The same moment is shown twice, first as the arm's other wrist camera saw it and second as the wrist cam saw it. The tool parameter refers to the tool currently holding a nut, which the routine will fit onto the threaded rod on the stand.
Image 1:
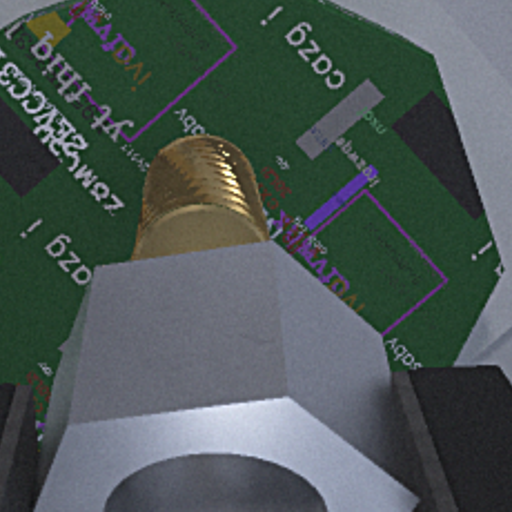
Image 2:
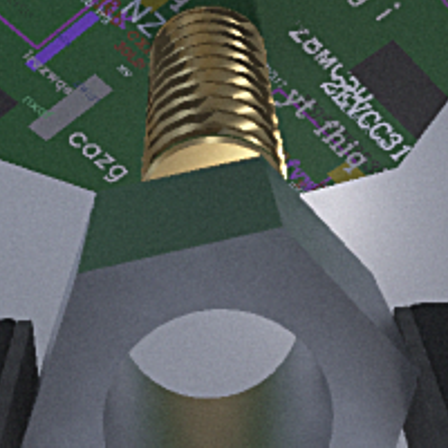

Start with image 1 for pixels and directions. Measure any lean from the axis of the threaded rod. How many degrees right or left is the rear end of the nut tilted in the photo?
2° left.
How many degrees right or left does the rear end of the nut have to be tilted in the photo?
2° right.
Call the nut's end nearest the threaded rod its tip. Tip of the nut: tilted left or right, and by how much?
Right by 2°
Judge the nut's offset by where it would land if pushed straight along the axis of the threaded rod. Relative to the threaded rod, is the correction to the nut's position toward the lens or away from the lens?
Toward the lens
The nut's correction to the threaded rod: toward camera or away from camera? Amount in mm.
Toward camera, 0.7 mm.
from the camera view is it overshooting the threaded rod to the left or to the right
to the right
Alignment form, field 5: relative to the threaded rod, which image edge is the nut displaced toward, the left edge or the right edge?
Right edge
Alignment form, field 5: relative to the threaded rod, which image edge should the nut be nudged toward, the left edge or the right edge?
Left edge
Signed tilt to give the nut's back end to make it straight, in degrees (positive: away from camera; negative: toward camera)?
-21°
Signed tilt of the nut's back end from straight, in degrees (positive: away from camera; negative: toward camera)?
+21°
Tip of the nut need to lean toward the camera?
No
